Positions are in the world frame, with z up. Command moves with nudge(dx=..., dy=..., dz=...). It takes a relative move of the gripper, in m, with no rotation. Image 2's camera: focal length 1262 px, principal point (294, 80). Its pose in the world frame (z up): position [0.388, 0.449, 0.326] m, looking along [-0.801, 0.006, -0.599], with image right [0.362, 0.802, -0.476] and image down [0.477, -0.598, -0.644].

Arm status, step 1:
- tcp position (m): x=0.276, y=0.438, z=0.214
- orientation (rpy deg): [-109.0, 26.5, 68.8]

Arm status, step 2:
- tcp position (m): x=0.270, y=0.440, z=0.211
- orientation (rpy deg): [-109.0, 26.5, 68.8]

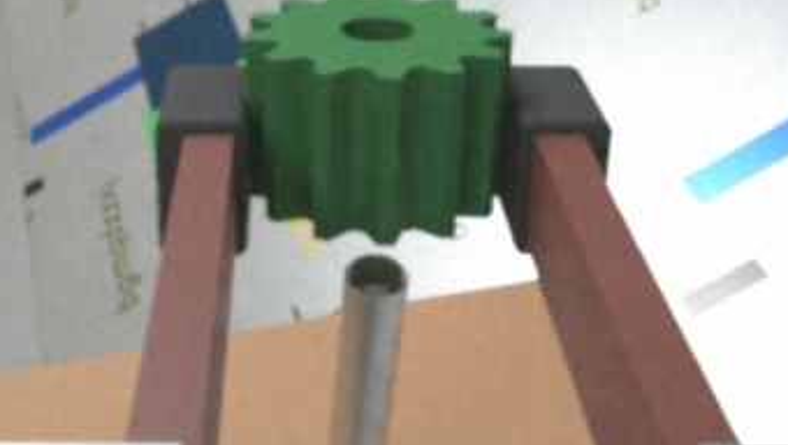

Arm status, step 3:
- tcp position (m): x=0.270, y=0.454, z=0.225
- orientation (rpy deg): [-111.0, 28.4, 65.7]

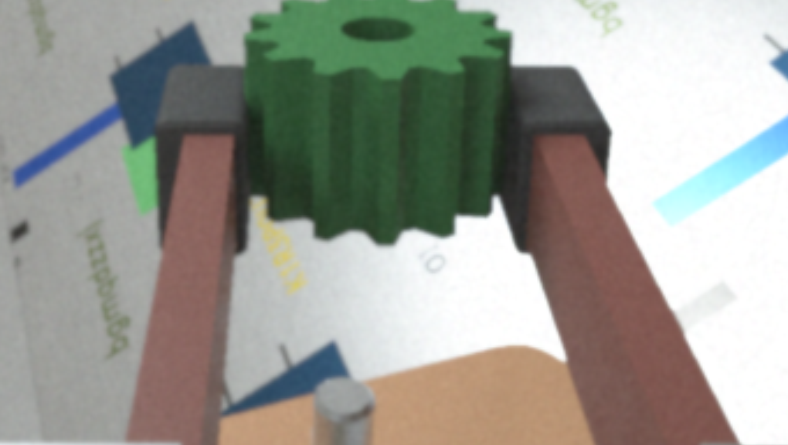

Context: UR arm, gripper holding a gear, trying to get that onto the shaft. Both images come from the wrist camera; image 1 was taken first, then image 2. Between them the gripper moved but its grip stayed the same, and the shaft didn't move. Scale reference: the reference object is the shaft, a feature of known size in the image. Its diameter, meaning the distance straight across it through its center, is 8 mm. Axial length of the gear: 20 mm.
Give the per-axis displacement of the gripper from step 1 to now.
x=-0.006, y=0.016, z=0.011
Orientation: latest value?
[-111.0, 28.4, 65.7]
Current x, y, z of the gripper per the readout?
x=0.270, y=0.454, z=0.225
